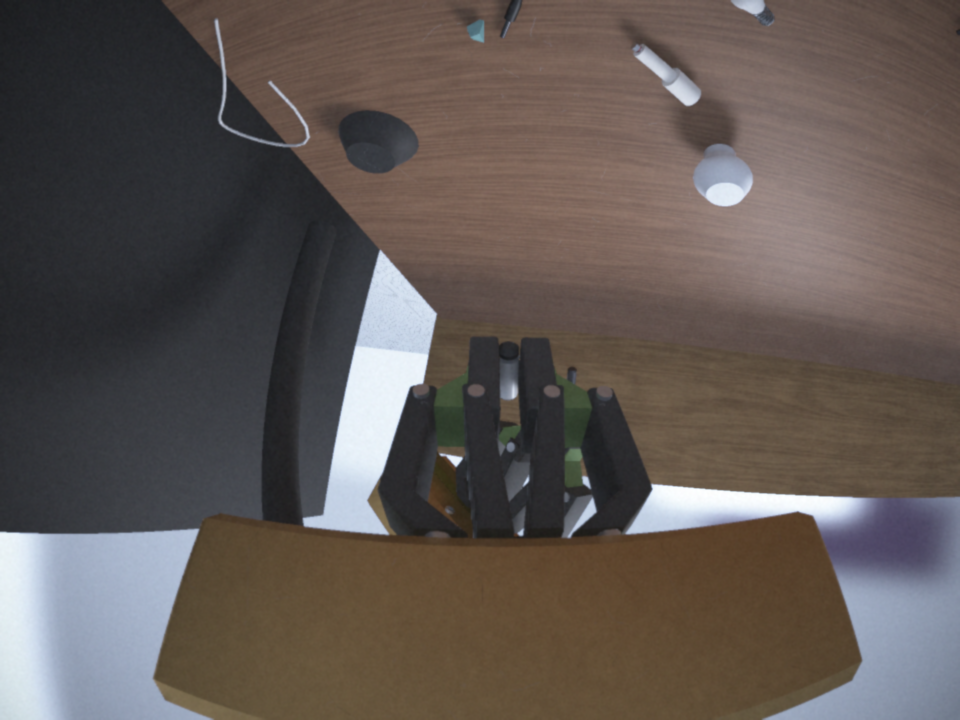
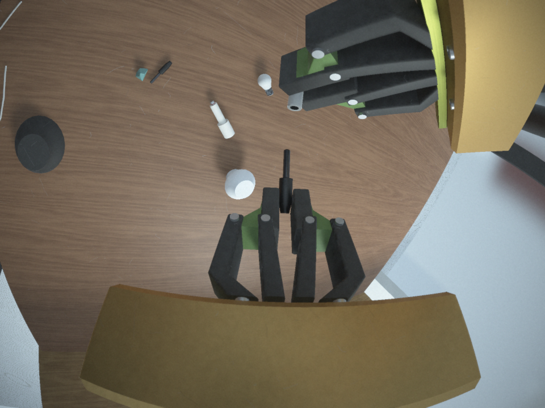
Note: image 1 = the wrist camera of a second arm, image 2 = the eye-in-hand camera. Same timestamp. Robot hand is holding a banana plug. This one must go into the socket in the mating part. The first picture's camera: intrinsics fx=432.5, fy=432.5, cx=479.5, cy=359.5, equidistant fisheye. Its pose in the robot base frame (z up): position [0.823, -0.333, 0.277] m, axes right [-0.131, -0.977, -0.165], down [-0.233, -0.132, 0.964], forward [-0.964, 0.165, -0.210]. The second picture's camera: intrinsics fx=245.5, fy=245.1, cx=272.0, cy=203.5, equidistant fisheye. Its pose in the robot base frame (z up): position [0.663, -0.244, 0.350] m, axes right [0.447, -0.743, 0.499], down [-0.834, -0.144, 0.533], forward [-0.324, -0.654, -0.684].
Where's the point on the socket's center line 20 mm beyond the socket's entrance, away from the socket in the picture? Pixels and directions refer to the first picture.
(506, 424)
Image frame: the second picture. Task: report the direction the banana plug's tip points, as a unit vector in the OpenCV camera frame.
[0.04, -1.00, 0.08]
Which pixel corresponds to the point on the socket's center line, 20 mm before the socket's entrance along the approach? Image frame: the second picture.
(289, 146)
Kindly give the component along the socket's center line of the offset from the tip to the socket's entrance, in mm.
12
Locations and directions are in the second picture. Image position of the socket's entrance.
(294, 107)
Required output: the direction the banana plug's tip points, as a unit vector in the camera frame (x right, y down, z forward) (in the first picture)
[-0.07, -0.74, -0.67]
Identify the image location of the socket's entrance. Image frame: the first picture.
(507, 392)
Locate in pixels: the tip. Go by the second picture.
(287, 149)
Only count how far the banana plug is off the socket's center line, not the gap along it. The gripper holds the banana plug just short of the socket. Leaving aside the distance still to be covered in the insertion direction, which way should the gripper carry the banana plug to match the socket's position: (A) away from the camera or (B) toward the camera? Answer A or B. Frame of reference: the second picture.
B
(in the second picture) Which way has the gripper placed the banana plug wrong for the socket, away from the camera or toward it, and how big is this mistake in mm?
Away from the camera, 35 mm.
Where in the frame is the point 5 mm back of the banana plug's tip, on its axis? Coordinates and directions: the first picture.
(571, 377)
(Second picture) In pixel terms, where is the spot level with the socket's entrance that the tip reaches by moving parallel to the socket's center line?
(289, 132)
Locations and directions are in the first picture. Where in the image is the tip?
(572, 368)
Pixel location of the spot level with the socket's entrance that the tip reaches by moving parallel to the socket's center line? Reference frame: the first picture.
(575, 349)
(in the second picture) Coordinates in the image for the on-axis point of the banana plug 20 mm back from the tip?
(285, 182)
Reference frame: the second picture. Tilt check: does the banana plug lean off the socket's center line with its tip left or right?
left
